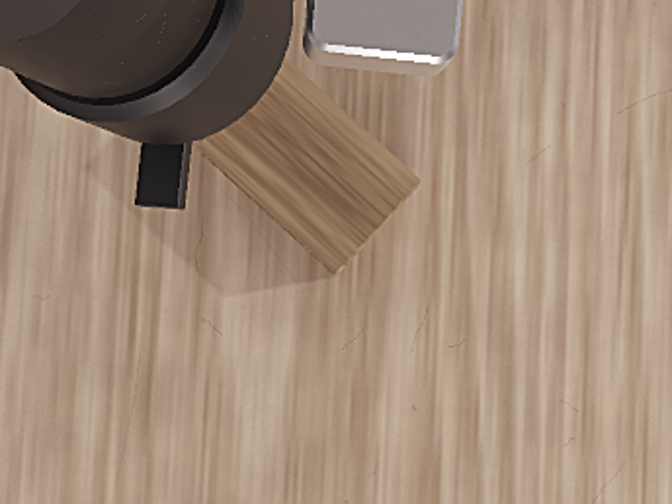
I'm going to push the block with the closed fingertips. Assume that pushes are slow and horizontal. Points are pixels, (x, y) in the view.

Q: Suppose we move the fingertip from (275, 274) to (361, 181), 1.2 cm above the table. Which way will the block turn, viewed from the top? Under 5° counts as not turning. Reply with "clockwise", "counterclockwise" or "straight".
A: counterclockwise
